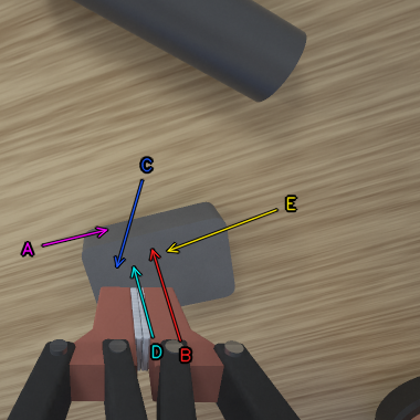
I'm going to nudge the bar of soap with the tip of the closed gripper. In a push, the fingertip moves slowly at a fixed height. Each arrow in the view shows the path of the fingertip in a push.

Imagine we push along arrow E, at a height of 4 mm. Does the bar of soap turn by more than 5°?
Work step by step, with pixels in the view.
The push goes from (276, 209) to (168, 250).
In the view, it goes mostly left.
The center of mass is at (157, 262). Projected to the push's height, it's at (155, 256).
The push's line passes through the center of mass.
Pushing left, through the center of mass, slides it with almost no turn.
Answer: No
